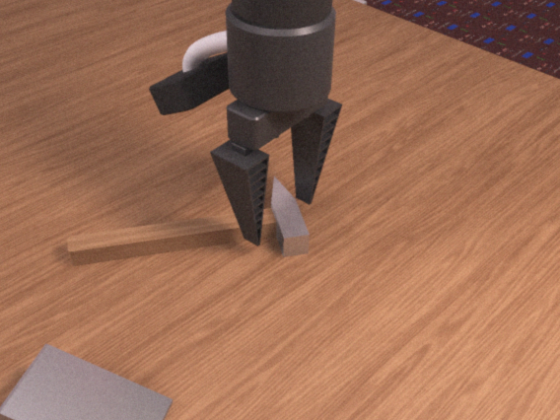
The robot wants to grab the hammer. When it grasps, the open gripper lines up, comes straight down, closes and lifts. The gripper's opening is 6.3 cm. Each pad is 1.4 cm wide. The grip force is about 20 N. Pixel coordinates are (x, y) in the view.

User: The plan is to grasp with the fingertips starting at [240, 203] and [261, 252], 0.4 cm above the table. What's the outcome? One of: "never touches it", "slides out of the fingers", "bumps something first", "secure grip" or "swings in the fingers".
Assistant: secure grip
